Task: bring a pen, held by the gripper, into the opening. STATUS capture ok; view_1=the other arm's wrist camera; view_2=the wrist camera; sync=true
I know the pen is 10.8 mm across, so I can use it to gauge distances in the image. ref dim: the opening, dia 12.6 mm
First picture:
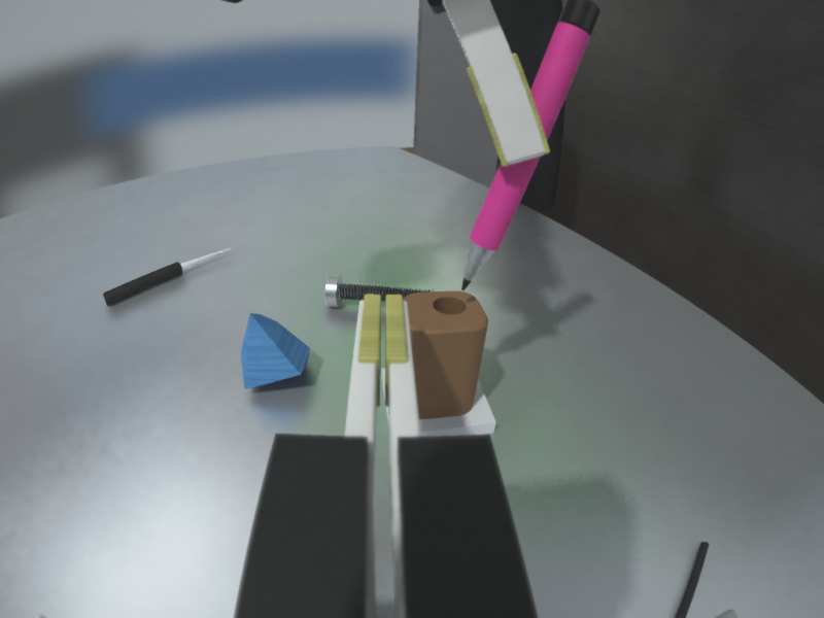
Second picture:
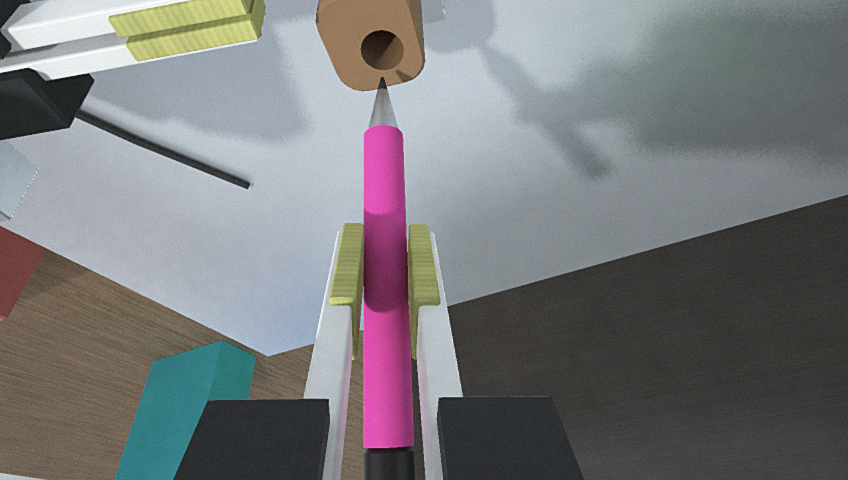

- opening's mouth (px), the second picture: [382, 50]
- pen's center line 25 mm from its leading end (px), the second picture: [383, 153]
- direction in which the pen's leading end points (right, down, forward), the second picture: [-0.04, -0.94, 0.35]
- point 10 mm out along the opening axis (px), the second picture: [381, 70]
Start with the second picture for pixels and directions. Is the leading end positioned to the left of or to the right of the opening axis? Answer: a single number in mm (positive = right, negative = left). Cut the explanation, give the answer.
0.2
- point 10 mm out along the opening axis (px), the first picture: [451, 281]
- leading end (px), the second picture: [382, 78]
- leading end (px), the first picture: [462, 289]
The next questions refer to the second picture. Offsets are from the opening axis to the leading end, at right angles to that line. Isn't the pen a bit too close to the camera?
No
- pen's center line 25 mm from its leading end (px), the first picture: [490, 229]
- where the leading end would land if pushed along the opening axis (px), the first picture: [460, 306]
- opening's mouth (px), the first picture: [449, 305]
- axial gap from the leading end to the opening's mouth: 7.2 mm
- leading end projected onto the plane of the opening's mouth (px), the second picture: [382, 64]
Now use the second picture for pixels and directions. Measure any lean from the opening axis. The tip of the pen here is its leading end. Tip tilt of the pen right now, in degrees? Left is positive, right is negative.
+2°
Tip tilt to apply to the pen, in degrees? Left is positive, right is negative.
-2°
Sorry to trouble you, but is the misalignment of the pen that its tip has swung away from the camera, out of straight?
No
